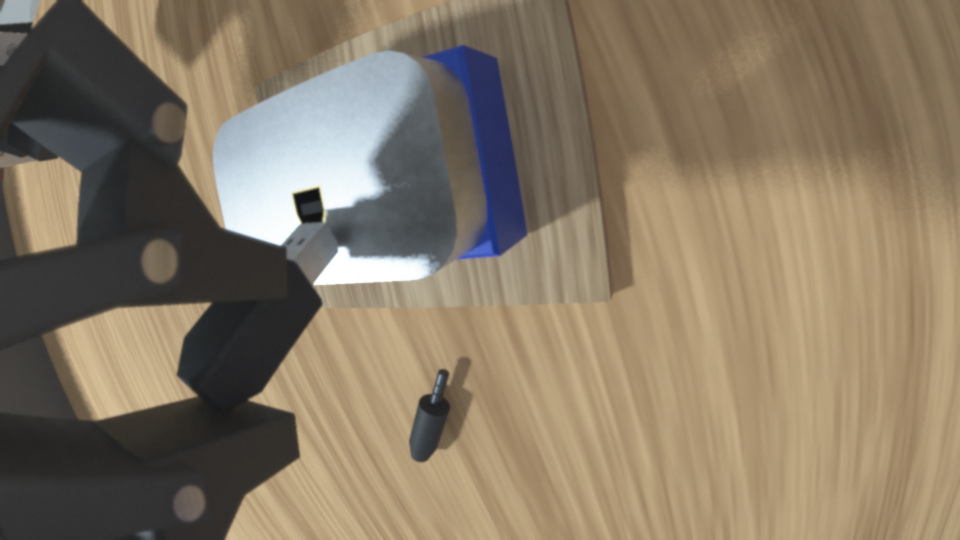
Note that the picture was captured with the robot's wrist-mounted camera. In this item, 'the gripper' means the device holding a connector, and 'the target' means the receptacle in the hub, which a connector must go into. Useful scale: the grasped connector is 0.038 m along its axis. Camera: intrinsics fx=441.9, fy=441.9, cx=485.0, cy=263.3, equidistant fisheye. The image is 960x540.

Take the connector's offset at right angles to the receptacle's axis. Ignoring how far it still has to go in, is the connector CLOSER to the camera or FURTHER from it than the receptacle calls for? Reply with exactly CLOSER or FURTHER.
CLOSER

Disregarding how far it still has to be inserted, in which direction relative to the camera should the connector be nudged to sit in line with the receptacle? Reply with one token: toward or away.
away

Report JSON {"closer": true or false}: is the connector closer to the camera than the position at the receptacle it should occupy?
{"closer": true}

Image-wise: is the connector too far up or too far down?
Too far down

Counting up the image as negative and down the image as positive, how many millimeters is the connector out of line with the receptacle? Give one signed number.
+6 mm

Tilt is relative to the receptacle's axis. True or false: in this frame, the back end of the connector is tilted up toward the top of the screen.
False

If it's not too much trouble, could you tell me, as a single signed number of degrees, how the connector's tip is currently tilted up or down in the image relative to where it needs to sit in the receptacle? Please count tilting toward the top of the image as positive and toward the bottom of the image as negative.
+25°

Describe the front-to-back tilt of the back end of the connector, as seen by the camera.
Leaning away from the camera
